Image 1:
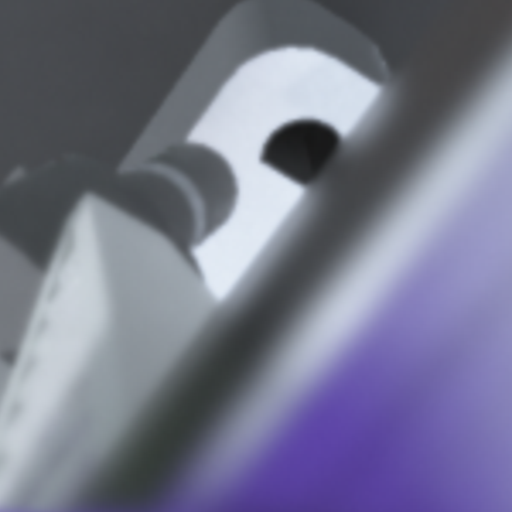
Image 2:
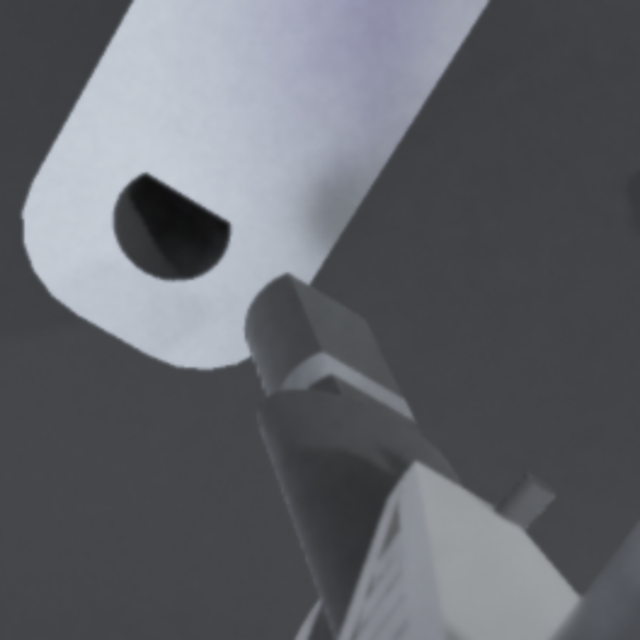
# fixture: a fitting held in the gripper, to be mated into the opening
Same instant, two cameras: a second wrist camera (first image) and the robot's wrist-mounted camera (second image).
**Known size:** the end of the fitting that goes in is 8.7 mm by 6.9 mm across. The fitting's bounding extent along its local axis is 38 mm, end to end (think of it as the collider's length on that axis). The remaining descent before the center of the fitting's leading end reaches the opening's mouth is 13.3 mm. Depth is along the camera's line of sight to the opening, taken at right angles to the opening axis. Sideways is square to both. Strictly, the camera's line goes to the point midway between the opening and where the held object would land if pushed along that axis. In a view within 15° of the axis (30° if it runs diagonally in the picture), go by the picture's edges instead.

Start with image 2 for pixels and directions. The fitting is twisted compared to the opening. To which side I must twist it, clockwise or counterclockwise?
Counterclockwise
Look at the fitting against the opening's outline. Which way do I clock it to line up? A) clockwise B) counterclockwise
B
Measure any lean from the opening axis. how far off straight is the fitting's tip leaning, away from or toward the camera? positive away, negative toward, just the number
-2°
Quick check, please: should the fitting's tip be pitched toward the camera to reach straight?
No
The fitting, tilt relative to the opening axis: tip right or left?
Left
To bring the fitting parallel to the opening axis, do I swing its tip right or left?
Right
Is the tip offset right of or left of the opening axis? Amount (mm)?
Right, 11.6 mm
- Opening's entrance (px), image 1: (304, 159)
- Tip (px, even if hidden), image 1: (193, 188)
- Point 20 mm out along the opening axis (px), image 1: (326, 250)
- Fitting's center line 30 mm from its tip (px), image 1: (66, 277)
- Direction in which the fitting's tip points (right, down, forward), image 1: [0.29, -0.17, 0.94]
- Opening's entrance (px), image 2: (172, 225)
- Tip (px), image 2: (304, 319)
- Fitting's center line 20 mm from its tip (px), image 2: (375, 484)
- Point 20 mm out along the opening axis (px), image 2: (114, 313)
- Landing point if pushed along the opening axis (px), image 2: (323, 261)
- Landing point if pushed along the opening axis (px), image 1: (191, 133)
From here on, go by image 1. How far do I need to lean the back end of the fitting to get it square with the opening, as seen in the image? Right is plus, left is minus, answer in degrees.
16°
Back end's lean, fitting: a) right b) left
b
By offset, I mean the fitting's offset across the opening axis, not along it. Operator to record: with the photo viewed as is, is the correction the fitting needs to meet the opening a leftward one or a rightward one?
Rightward
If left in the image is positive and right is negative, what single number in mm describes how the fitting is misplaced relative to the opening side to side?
+11.0 mm
